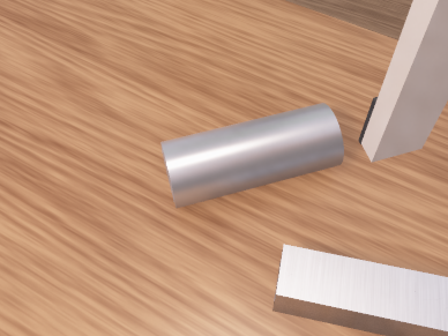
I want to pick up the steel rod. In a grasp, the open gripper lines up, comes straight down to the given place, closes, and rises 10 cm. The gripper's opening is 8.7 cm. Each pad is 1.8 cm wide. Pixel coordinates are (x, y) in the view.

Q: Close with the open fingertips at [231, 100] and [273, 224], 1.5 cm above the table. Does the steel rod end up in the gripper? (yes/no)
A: yes
